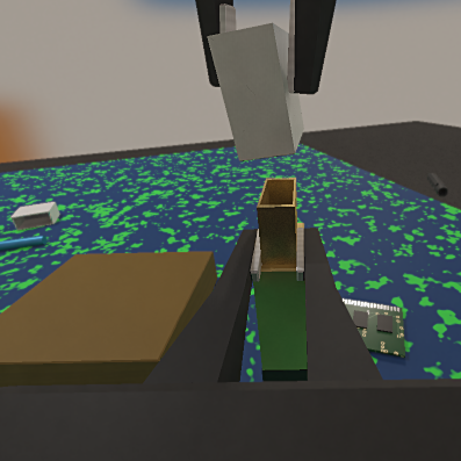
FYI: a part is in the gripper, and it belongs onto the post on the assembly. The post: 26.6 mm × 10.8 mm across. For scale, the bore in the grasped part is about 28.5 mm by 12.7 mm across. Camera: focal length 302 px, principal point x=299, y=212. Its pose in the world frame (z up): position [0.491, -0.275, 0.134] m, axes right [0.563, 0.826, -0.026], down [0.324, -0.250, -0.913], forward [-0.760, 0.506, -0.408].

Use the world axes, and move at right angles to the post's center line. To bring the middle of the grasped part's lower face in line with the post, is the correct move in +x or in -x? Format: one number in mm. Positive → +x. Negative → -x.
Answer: 2.1
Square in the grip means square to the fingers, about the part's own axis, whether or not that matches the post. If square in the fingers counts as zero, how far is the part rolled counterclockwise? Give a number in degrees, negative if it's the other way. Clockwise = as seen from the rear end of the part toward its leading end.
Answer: 26
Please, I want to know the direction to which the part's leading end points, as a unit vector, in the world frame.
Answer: [0.05, 0.13, -0.99]
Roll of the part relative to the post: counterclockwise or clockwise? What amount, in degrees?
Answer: Clockwise, 5°
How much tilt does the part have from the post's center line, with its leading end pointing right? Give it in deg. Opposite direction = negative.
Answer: 8
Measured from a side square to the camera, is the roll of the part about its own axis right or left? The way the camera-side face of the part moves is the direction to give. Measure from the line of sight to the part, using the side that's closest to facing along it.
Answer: Left
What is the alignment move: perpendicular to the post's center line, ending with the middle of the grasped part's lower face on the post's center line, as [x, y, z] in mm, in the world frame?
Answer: [2.1, -1.2, 0.0]
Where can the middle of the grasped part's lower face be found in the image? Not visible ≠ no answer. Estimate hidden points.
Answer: x=276, y=143
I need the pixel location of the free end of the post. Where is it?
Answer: x=278, y=190
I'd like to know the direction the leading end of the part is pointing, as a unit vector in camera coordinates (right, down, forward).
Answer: [0.16, 0.89, 0.43]
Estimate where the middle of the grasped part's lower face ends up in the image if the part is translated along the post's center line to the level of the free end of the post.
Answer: x=278, y=188
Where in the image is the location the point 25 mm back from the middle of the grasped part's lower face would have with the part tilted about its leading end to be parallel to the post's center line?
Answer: x=271, y=52
